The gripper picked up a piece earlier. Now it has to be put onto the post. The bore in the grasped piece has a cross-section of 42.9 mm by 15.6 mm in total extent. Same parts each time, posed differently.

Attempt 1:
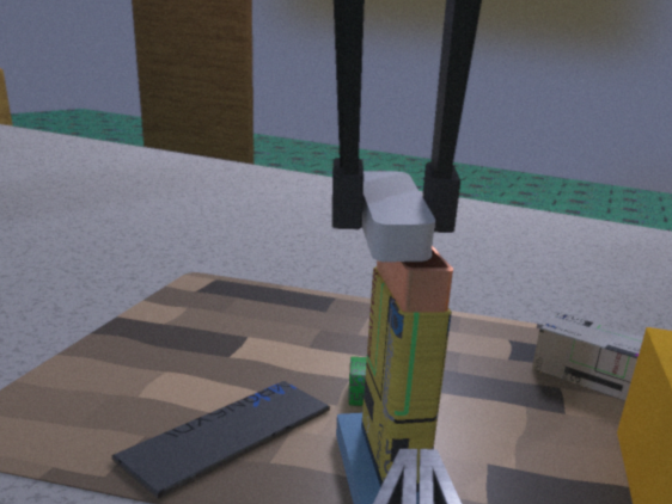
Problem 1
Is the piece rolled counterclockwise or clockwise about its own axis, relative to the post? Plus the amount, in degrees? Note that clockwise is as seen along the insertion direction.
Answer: 2° clockwise
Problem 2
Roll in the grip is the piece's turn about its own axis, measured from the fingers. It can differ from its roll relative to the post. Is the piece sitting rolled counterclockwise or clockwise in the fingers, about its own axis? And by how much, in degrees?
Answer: 6° counterclockwise
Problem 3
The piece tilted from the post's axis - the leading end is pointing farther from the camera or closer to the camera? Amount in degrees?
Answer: 8° farther
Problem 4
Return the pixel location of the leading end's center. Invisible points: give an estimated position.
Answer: (390, 230)
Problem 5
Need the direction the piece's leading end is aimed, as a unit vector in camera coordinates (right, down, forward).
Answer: [-0.07, 0.84, 0.54]

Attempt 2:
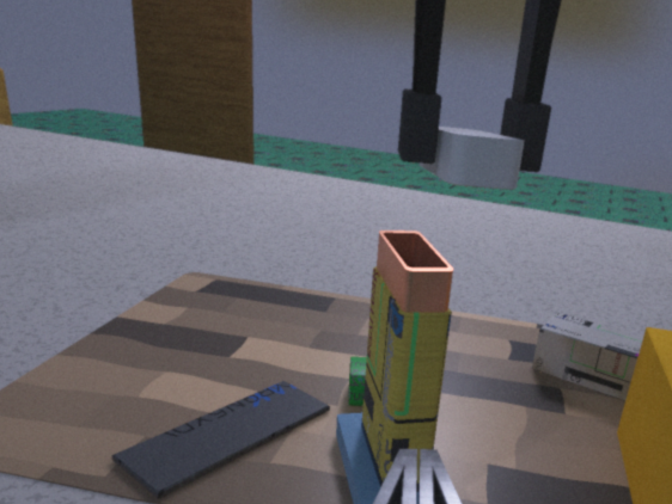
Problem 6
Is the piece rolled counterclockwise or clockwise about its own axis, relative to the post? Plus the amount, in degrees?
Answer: 5° clockwise
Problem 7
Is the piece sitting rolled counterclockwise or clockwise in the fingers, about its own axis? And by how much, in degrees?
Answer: 5° counterclockwise
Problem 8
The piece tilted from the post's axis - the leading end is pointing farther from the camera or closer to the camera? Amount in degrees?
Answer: 4° closer
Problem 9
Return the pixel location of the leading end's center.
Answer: (463, 176)
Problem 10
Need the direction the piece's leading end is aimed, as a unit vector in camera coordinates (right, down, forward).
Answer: [-0.10, 0.93, 0.35]
